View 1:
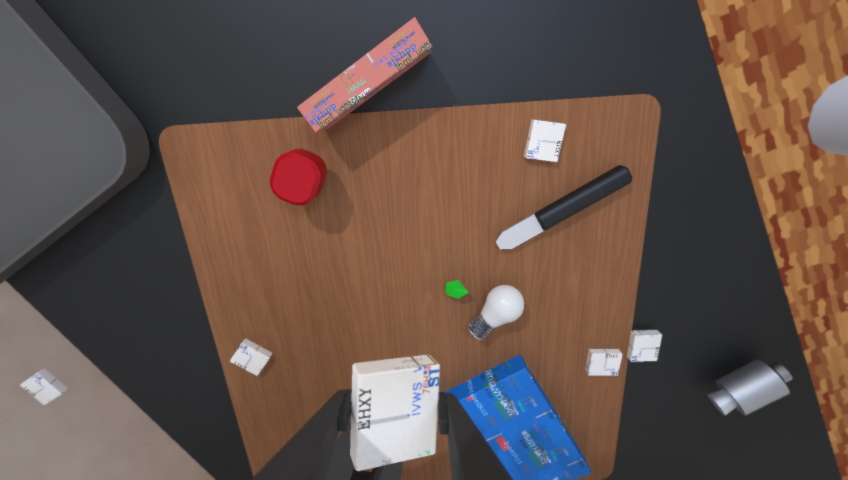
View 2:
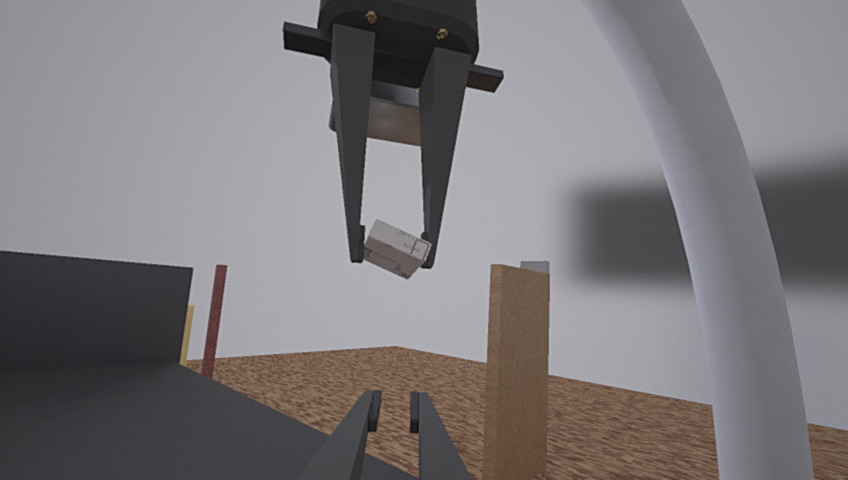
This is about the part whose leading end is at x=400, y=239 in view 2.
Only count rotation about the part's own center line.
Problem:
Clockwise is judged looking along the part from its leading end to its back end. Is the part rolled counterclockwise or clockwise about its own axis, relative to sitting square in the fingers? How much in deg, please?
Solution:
21 deg clockwise
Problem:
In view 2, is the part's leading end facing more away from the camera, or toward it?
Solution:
Toward
